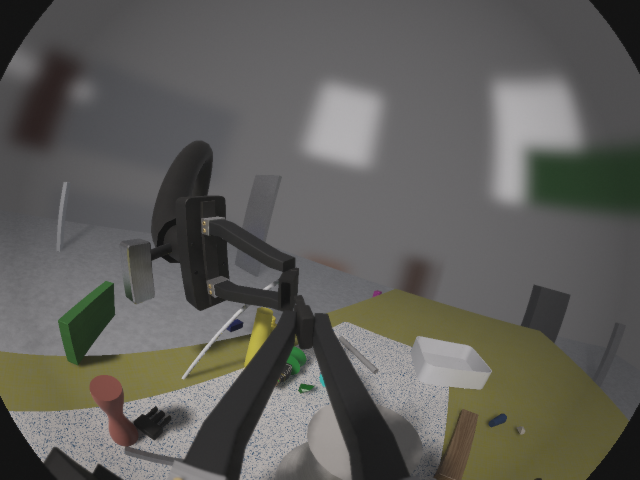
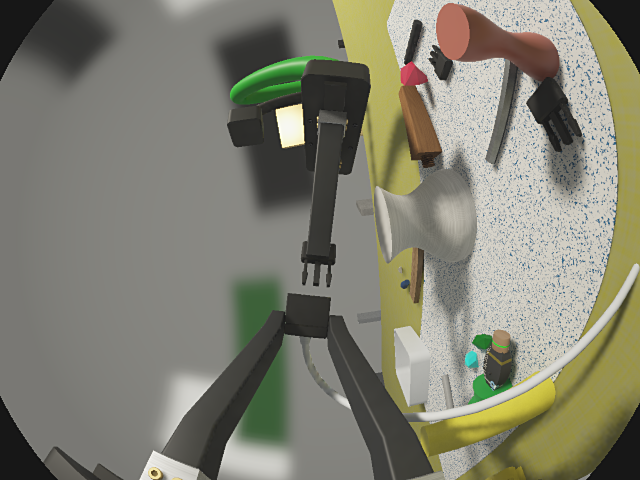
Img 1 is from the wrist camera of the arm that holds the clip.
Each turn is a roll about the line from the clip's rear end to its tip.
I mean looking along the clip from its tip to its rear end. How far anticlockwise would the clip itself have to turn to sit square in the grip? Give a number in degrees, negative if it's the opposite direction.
+1

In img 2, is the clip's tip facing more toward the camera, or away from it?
toward
